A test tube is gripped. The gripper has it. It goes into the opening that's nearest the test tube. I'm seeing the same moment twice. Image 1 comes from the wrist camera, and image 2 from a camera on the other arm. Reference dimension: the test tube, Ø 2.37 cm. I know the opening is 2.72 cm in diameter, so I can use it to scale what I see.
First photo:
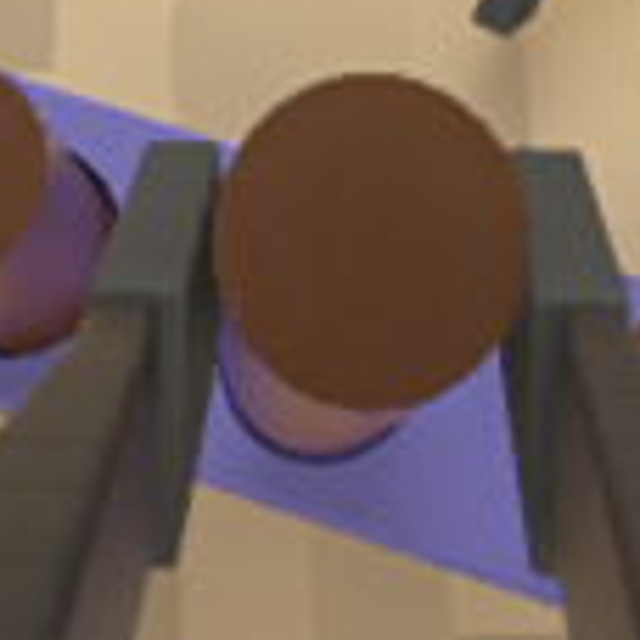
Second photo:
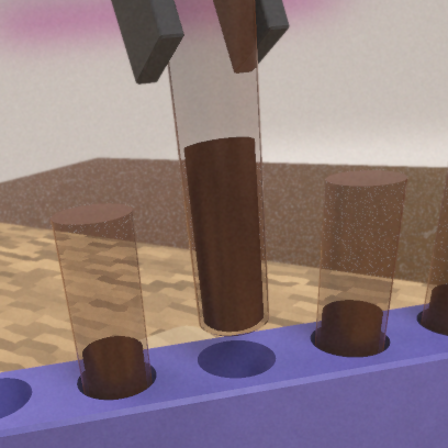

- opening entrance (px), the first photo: (321, 348)
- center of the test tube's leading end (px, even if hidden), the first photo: (319, 345)
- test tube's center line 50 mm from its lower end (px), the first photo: (339, 304)
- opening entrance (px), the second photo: (236, 358)
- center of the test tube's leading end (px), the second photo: (233, 321)
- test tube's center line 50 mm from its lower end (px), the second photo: (220, 166)
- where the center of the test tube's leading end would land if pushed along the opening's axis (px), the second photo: (234, 357)
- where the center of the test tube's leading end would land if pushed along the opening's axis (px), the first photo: (321, 355)
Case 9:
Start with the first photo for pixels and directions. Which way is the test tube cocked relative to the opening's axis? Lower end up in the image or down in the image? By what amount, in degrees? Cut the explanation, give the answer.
up, 1 deg
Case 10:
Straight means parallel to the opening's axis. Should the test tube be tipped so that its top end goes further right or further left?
left
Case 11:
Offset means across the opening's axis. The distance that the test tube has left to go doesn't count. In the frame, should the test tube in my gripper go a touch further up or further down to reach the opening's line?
up
